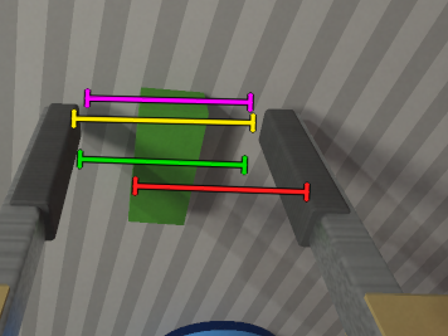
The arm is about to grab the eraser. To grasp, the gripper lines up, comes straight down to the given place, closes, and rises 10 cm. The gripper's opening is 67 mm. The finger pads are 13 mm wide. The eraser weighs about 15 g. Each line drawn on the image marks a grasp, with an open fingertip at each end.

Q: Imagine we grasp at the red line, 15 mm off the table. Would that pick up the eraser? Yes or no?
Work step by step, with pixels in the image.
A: Open fingertips: (135, 186) and (306, 192)
Way in: clear.
Between the pads: nothing. They close 2 mm short of it.
Answer: No
